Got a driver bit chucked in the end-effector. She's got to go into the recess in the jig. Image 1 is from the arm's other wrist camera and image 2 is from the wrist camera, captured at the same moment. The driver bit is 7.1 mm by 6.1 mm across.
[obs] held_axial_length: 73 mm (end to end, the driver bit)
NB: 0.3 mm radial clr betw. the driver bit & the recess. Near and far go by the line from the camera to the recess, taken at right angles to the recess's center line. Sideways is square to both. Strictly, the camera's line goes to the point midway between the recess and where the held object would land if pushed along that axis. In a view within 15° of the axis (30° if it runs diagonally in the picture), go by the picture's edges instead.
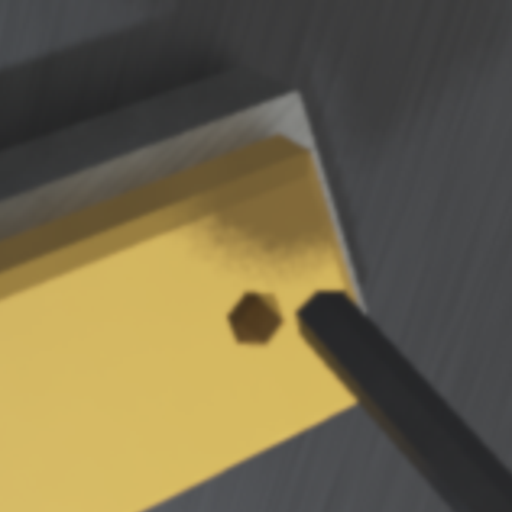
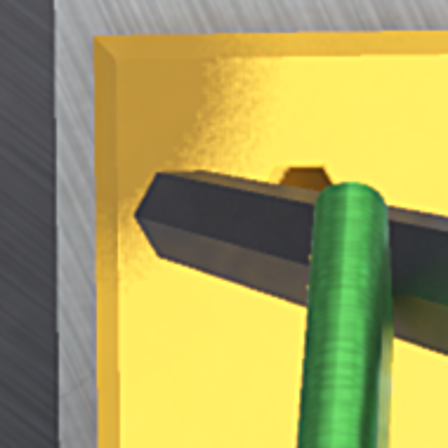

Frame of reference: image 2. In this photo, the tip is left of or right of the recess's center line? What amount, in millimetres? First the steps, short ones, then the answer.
Tip at (179, 213), recess at (298, 207)
Gap along the axis ≈ 19.9 mm
Pushed straight in, it lands at (196, 196)
Its miss has a component of 102.6 px left
Scale that way ≈ 12.5 px/mm
Offset = 102.6 / 12.5 = 8.2 mm
Answer: 8.2 mm left

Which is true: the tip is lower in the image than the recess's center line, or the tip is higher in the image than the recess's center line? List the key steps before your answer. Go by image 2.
Tip at (179, 213), recess at (298, 207)
Gap along the axis ≈ 19.9 mm
Pushed straight in, it lands at (196, 196)
Its miss has a component of 12.3 px up in the image
Scale that way ≈ 12.46 px/mm
Offset = 12.3 / 12.46 = 1.0 mm
Answer: Higher

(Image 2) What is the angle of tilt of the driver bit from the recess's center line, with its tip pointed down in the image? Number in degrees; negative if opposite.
0

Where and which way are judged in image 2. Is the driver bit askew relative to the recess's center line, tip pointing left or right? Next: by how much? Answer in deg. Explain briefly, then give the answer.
Tip at (179, 213)
50 mm back along its center line: (424, 277)
If it were straight, that would be at (113, 282)
The difference has a component of 309.7 px right
At about 19.58 px/mm, that's 309.7 / 19.58 = 15.8 mm
Its tail end leans asin(15.8 / 50) = 18° that way, so its tip points left
Answer: 18° left
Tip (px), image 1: (319, 310)
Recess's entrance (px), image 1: (256, 318)
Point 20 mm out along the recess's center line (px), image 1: (332, 376)
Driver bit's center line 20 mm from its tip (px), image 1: (420, 423)
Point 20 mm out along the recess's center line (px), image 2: (294, 226)
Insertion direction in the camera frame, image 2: [-0.07, 0.02, 1.00]
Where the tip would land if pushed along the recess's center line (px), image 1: (243, 256)

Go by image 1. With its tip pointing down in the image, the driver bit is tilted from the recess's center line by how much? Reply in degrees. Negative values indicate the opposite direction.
-10

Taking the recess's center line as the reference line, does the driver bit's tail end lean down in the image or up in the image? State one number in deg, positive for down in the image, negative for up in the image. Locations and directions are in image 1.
10
